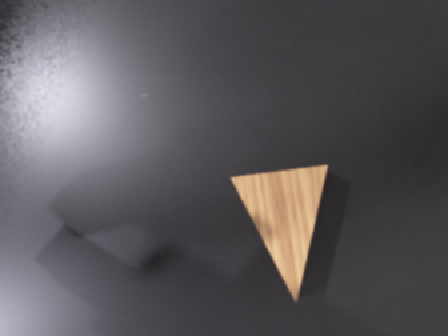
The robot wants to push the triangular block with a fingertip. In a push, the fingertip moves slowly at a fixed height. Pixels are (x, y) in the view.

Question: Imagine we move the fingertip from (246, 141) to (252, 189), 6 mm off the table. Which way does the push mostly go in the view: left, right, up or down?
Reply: down

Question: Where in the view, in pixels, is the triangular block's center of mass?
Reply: (285, 215)

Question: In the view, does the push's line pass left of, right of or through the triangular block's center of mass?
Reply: Left of it

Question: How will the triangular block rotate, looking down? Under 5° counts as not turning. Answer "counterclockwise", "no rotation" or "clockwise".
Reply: counterclockwise
